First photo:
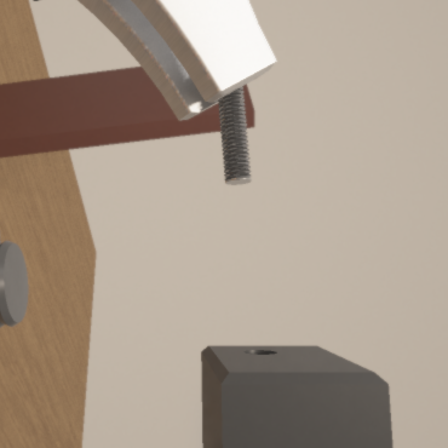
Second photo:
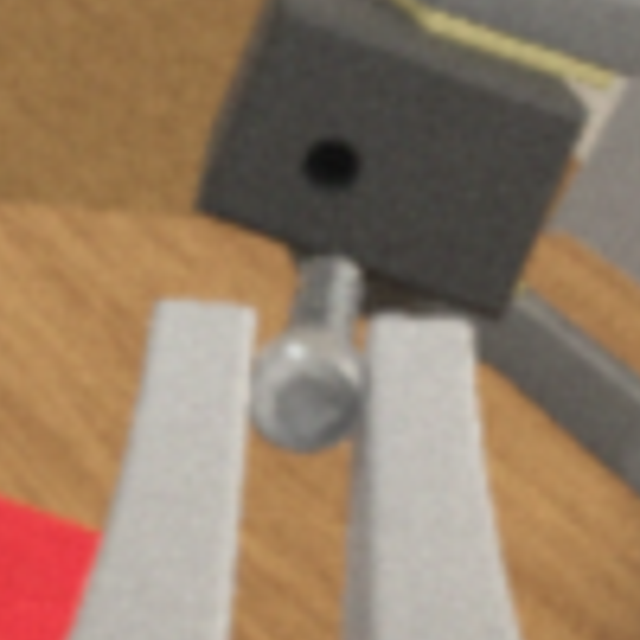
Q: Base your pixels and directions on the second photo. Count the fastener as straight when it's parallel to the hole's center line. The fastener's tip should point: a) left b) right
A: a
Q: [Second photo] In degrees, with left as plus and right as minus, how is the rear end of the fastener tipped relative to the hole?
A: +5°
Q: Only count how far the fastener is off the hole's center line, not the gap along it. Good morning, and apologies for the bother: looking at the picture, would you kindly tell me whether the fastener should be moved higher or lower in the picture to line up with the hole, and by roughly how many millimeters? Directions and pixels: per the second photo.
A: Higher, by 2.9 mm
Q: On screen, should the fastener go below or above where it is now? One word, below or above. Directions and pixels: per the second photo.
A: above
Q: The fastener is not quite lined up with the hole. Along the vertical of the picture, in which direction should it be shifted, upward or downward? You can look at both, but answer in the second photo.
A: Upward
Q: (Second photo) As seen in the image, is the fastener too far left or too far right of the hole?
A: Too far left
